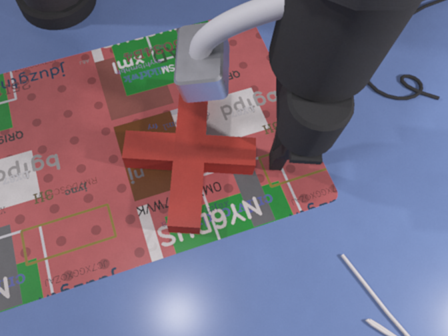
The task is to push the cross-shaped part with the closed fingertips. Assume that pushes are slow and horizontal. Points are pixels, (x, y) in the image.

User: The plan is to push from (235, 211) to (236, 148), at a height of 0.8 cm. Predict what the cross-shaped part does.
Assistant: It slides, and turns counterclockwise by about 25° (seen from above).
